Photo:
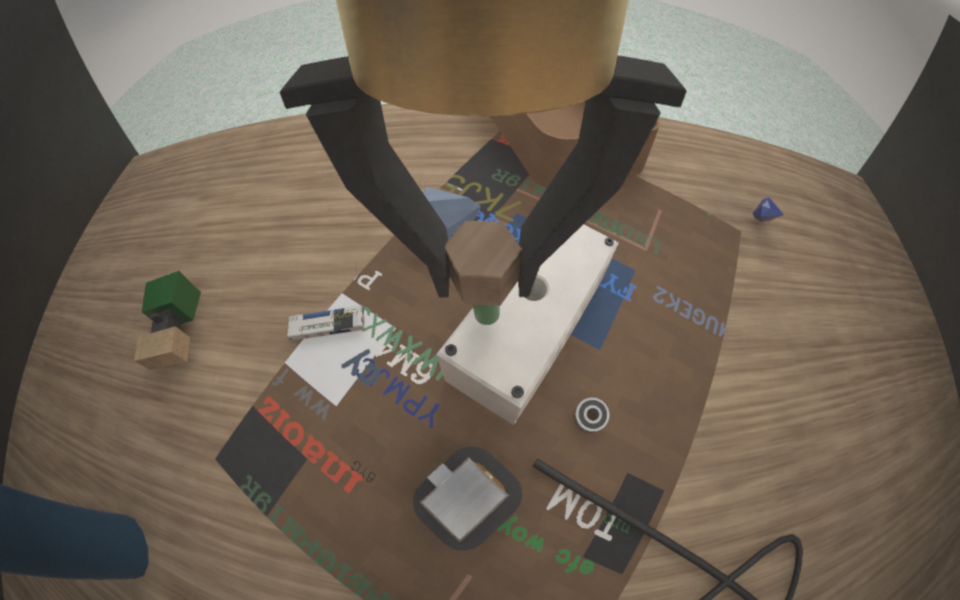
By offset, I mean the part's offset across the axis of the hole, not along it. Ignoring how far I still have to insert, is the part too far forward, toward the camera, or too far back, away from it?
It's too far forward.
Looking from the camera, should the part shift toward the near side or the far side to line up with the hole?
Far side
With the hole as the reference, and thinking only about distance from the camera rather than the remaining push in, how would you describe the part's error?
Closer to the camera than the target
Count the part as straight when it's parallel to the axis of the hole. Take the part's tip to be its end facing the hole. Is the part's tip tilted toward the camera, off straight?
No.
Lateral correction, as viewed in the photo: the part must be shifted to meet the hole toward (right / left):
Right
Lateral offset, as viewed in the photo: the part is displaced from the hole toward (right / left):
Left
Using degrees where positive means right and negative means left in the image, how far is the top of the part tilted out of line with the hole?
-2°
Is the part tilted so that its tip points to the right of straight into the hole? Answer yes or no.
yes
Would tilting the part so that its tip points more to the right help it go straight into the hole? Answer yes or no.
no
